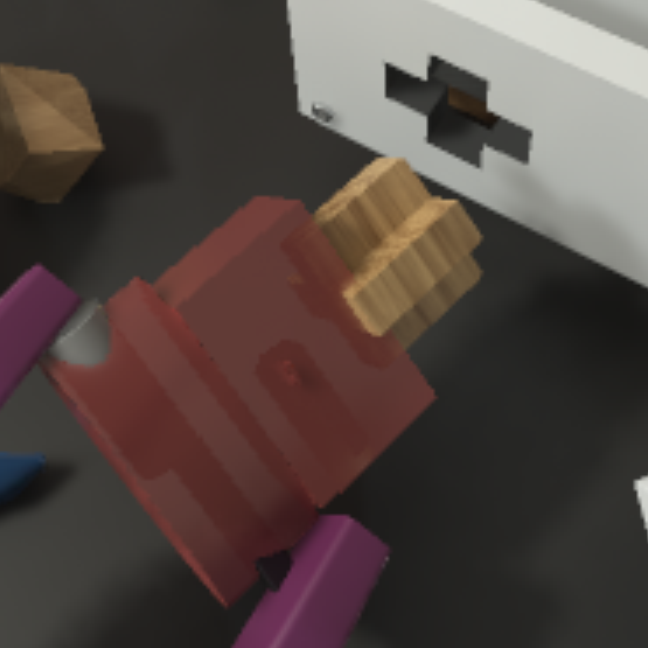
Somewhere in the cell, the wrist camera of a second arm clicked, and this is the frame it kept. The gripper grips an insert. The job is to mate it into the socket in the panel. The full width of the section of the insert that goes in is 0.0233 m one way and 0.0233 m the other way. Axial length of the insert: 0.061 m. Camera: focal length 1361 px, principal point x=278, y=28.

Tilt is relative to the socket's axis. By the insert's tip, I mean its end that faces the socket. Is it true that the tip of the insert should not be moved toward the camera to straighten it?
Yes

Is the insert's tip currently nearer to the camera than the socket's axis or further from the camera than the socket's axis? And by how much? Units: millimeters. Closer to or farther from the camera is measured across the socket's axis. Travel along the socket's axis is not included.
further, 0.8 mm

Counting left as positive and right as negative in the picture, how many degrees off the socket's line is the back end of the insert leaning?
14°

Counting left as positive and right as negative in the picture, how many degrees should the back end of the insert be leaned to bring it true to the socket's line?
-14°

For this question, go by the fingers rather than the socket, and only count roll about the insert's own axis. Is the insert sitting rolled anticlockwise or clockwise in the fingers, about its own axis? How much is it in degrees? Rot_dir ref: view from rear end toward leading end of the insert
clockwise, 11°
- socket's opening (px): x=455, y=113
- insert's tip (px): x=432, y=214
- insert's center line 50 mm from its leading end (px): x=191, y=433
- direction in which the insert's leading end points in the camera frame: [0.73, -0.58, 0.36]
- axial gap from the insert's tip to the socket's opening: 17.0 mm
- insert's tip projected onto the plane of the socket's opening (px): x=483, y=134
